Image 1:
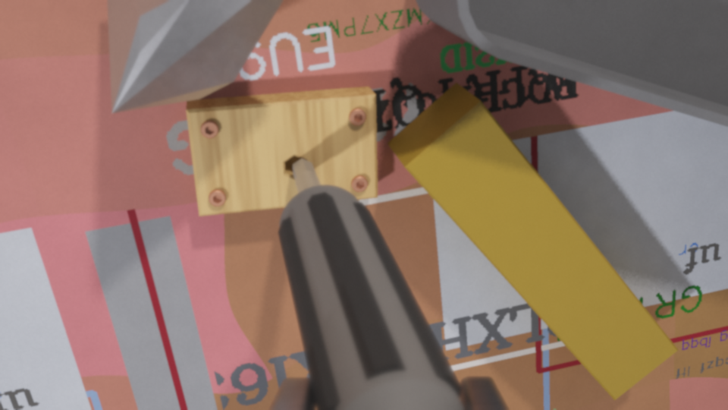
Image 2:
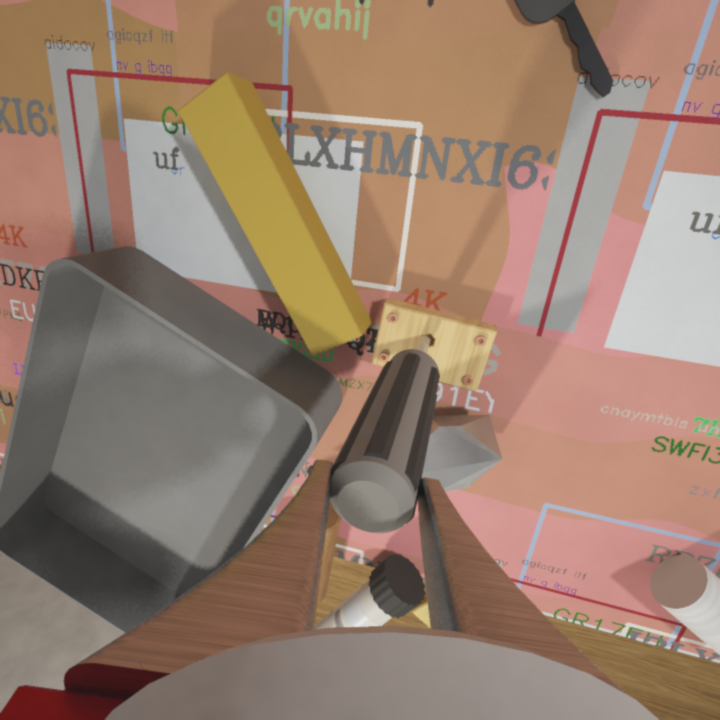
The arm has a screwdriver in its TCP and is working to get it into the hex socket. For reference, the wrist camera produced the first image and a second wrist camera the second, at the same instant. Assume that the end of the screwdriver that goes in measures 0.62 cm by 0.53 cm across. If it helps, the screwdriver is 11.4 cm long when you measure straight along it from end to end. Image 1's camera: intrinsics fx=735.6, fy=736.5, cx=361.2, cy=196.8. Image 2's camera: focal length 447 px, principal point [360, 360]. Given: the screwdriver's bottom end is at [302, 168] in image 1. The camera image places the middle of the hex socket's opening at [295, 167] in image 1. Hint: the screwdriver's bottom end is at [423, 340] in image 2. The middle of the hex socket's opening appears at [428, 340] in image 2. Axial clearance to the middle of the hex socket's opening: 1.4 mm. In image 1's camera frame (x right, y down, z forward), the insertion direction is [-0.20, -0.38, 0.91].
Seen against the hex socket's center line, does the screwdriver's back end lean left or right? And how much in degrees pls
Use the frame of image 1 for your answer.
0 deg
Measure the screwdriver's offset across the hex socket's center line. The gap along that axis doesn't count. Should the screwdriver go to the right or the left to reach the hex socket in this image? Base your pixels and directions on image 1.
The left
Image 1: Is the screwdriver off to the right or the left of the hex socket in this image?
The right
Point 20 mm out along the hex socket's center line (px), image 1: [304, 194]
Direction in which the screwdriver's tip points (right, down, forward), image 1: [-0.20, -0.38, 0.91]
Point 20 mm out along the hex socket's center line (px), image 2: [423, 356]
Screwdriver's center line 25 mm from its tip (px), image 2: [417, 361]
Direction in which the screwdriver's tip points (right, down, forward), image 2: [0.24, -0.36, 0.90]
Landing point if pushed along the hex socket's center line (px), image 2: [424, 339]
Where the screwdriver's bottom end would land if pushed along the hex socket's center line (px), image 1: [301, 166]
